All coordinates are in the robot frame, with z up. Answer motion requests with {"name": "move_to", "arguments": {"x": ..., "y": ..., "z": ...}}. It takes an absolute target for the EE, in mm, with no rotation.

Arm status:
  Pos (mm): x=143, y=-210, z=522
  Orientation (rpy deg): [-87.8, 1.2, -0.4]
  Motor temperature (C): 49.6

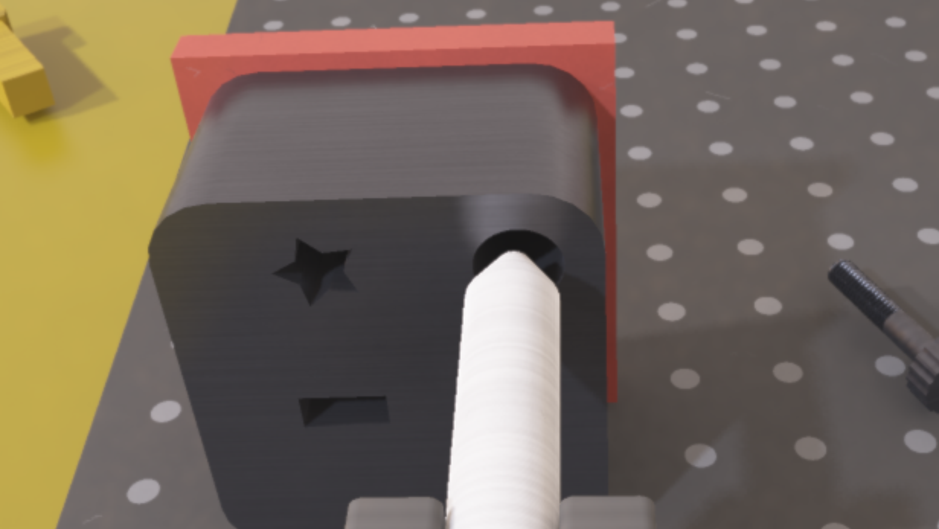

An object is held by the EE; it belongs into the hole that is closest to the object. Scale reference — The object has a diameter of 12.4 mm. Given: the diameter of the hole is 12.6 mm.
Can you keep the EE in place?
{"name": "move_to", "arguments": {"x": 143, "y": -210, "z": 522}}
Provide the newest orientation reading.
[-87.8, 1.2, -0.4]
